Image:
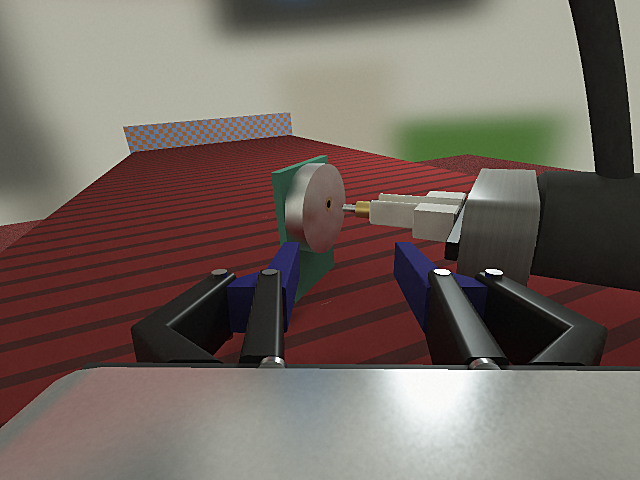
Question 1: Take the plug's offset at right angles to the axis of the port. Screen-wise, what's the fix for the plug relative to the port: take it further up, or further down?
Take it further up on the screen.
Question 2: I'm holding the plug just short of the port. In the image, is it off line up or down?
down
